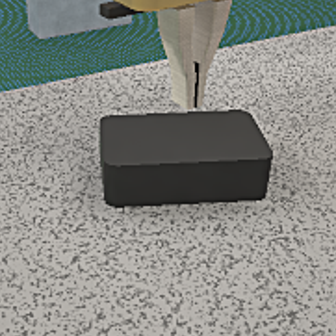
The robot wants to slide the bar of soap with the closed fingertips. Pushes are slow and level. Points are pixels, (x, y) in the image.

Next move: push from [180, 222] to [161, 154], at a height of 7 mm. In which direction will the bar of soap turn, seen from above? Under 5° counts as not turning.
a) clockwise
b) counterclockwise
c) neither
a
